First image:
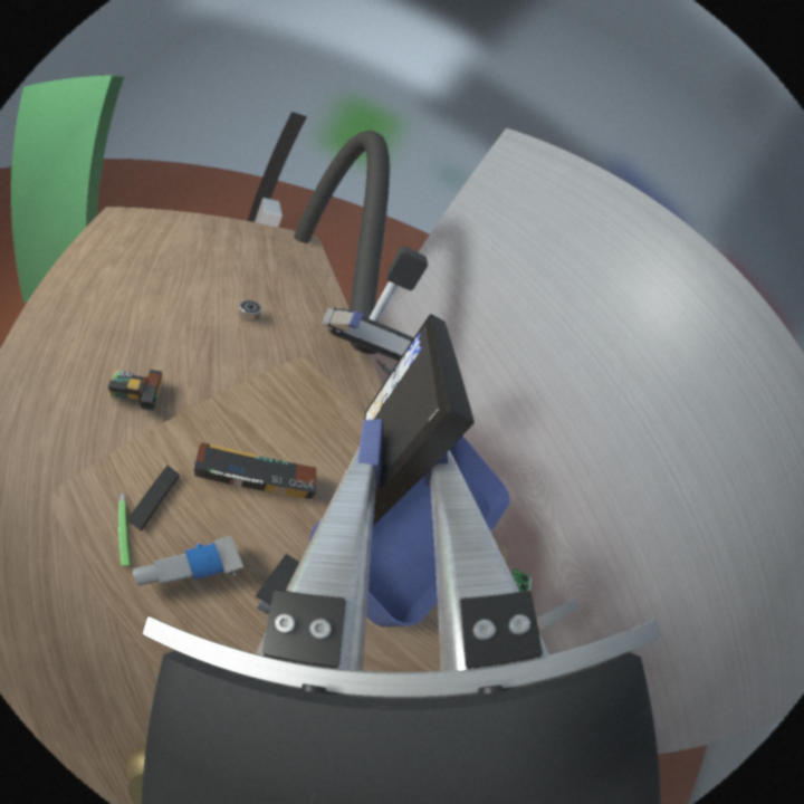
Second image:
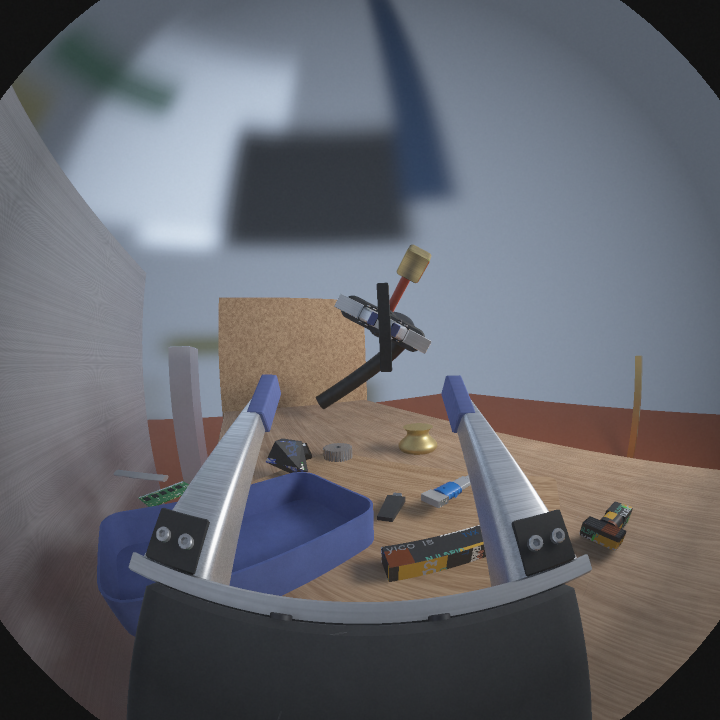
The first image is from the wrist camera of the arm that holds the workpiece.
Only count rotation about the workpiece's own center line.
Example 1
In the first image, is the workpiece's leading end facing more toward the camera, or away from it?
away

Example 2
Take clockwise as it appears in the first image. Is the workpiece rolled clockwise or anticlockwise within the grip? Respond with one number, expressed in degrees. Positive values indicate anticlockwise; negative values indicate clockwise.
-30
